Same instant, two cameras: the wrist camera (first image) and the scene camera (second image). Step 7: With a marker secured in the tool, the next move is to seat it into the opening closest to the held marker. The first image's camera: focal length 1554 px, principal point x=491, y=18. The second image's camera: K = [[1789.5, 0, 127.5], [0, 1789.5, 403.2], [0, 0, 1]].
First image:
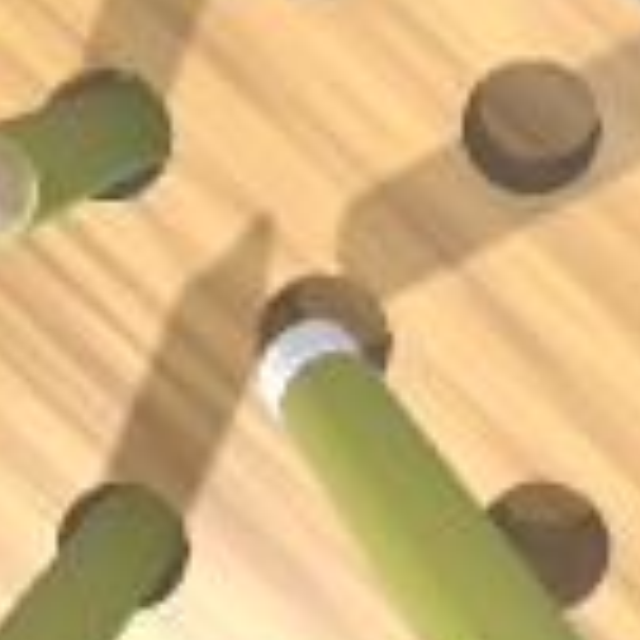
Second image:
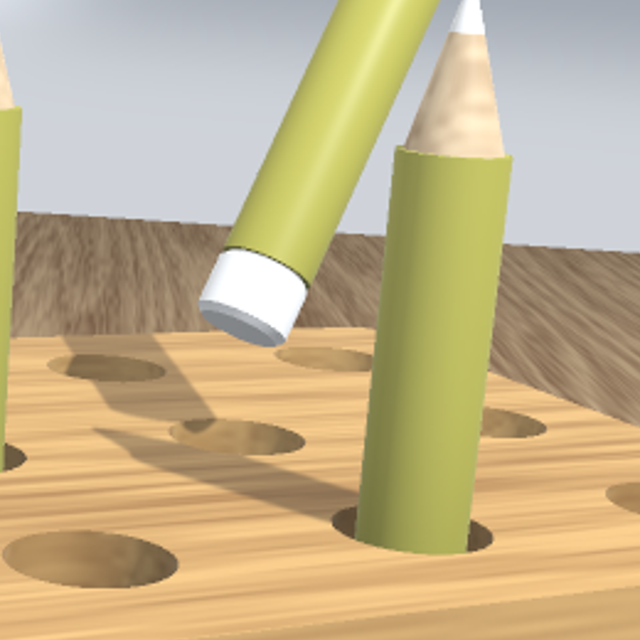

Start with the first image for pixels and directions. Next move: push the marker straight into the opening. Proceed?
No. Tilt the marker's rear end 28° to the left and 12° toward the top of the picture, pivoting on its leading end. Then push it straight in.
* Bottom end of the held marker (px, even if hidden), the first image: x=306, y=363
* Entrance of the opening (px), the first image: x=323, y=341
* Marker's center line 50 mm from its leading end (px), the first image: x=465, y=595
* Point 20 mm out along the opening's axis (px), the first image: x=295, y=384
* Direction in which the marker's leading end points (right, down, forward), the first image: [-0.41, -0.26, 0.87]
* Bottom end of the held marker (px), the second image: x=238, y=329
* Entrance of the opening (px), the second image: x=236, y=436
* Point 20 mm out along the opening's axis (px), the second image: x=249, y=290
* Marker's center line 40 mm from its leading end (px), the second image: x=357, y=69
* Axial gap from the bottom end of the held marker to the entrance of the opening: 1.46 cm
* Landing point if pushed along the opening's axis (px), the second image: x=229, y=434
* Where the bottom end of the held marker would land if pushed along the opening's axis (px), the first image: x=326, y=332
